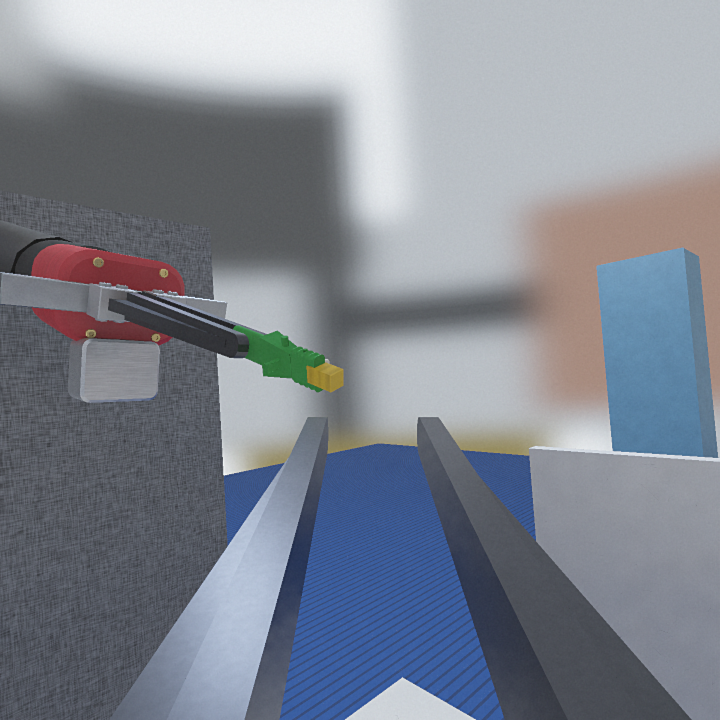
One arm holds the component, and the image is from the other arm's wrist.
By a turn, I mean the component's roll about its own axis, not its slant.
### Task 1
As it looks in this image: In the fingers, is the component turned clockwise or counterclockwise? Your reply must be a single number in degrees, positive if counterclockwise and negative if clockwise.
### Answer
20
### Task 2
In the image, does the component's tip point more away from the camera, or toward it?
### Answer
Toward
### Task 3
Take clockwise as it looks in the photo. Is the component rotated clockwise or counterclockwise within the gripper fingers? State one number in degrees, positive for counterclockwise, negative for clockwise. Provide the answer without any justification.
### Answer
20
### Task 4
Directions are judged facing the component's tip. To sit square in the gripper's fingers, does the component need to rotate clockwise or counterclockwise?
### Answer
Clockwise
